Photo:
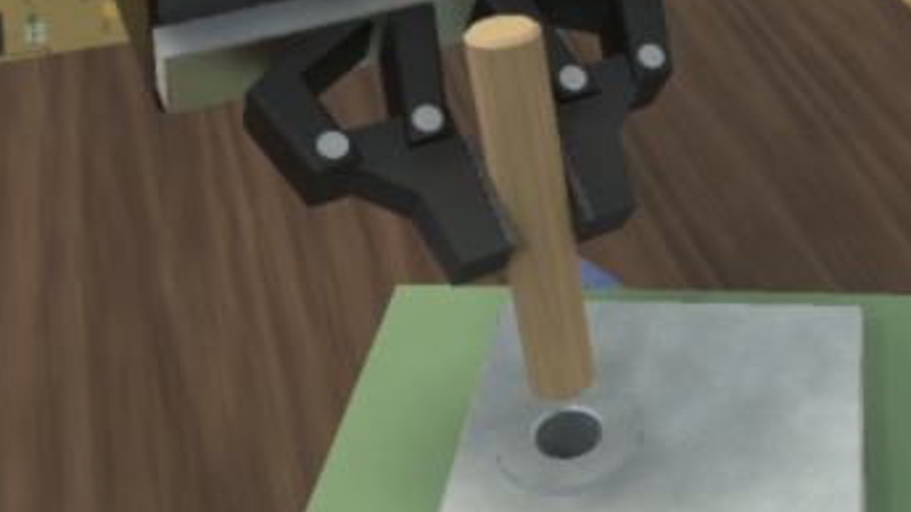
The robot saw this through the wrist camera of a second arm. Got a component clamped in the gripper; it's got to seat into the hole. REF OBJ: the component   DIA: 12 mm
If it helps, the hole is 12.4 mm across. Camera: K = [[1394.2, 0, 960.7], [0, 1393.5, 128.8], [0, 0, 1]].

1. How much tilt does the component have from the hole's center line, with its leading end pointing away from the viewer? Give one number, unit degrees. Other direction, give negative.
-7.6

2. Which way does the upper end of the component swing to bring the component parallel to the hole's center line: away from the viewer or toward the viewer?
toward

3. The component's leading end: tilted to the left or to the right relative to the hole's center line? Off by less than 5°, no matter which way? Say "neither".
neither

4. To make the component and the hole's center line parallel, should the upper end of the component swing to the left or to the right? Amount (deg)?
right, 3.2°

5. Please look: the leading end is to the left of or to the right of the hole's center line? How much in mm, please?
left, 0.1 mm
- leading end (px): [562, 383]
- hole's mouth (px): [568, 431]
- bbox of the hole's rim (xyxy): [534, 408, 602, 456]
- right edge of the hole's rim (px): [601, 426]
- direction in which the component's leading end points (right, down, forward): [0.00, 0.89, 0.47]
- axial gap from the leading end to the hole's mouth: 12.6 mm
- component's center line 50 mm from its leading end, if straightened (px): [541, 164]
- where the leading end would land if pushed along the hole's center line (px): [567, 431]
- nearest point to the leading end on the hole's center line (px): [563, 383]
